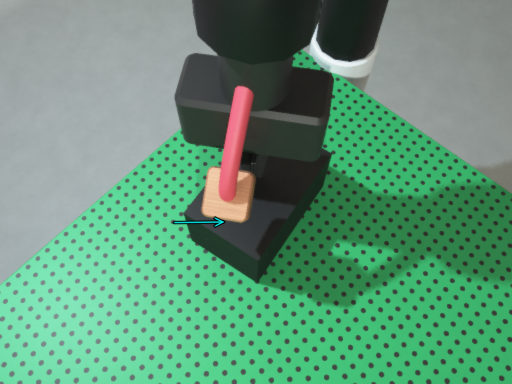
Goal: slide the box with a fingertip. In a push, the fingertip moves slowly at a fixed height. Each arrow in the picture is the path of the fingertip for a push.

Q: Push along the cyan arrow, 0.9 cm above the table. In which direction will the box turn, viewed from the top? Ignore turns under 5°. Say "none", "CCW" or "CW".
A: CCW

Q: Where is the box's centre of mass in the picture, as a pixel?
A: (259, 198)
